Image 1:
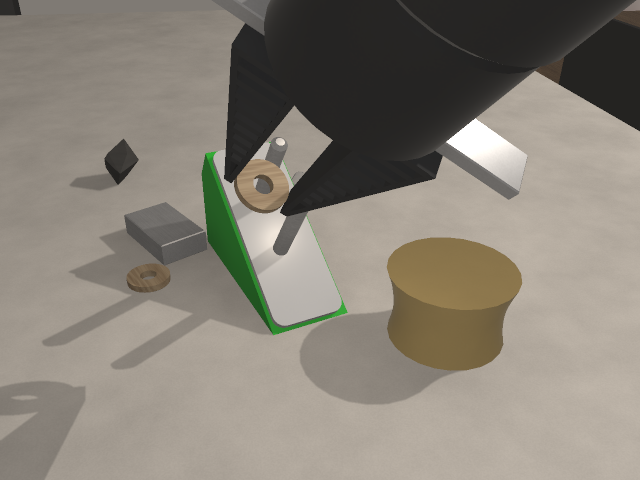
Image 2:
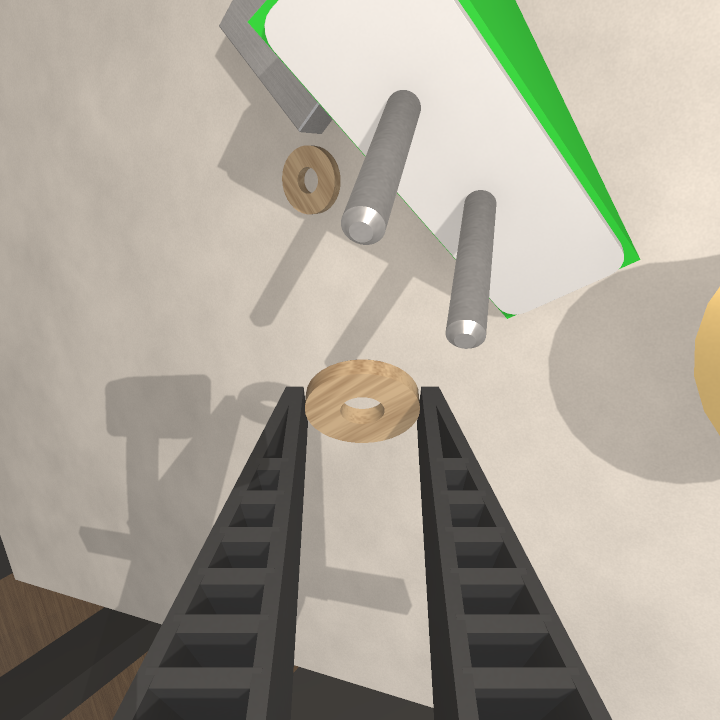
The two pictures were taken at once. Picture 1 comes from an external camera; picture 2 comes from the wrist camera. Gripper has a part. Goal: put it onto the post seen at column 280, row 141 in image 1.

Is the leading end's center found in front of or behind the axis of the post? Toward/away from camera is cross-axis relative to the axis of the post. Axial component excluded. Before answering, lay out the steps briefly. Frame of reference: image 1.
Image 1: leading end at (260, 188), post at (280, 141)
Image 2: leading end at (362, 395), post at (361, 232)
Let g be the gap along the axis, d the offset away from image 1's camera, and s the offset to the right in image 1
s ≈ -1.5 mm
In image 1 it looks -22.4 mm out along the axis: 0.62 g + 0.79 d = -22.4
In image 2 it looks 33.1 mm out along the axis: 0.6 g - 0.74 d - 0.3 s = 33.1
Solving: g = 9.9 mm, d = -36.1 mm
=> in front
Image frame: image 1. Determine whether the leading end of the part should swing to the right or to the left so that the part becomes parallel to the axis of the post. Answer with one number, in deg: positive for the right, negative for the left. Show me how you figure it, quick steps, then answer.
Leading end at (260, 188)
10 mm back along its center line: (268, 178)
If it were straight, that would be at (264, 176)
The difference has a component of 4.5 px to the right
At about 2.32 px/mm, that's 4.5 / 2.32 = 1.9 mm
Its tail end leans asin(1.9 / 10) = 11° that way, so its leading end points to the left
=> 11
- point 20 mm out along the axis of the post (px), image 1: (289, 116)
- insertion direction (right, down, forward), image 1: [-0.26, 0.44, 0.86]
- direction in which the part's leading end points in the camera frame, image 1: [-0.43, 0.34, 0.84]
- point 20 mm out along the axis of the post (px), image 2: (336, 303)
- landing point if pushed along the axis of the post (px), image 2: (370, 363)
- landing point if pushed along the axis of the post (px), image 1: (256, 199)
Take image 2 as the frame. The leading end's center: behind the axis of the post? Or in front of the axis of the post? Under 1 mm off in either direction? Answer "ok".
behind
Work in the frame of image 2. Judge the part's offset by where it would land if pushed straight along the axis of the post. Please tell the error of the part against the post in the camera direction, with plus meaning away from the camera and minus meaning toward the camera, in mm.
+34.9 mm
